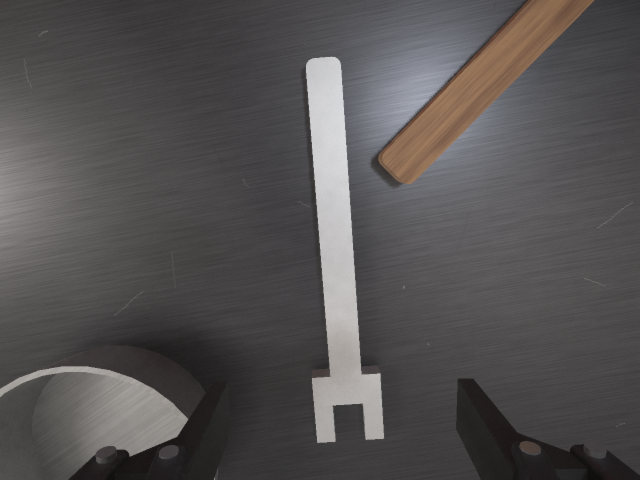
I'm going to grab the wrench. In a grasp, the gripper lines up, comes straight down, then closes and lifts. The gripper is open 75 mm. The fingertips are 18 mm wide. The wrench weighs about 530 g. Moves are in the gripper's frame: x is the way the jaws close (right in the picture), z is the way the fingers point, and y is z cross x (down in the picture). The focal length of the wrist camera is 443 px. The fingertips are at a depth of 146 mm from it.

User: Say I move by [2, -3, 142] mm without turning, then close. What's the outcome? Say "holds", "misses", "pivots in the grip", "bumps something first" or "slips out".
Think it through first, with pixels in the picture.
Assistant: Open fingertips: [280, 283] and [396, 281]
Their height above the table: 5 mm
Way in: clear.
The fingers overlap it by 7 mm from their tips.
Width at the pads: 20 mm
Once gripped, the pads press on it head-on.
Weight: about 530 g
Center of mass: [338, 278], 3 mm horizontally from the middle of where it's gripped
The pads can hold that.
Answer: holds

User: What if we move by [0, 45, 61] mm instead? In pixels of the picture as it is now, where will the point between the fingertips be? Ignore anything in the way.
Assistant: [339, 424]

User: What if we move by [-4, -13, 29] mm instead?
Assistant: [328, 334]

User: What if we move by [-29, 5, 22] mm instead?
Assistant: [264, 388]

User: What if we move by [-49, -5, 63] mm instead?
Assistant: [232, 325]

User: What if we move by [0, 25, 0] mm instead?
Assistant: [343, 473]

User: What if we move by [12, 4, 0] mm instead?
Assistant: [377, 416]

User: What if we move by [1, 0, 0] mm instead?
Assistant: [345, 405]
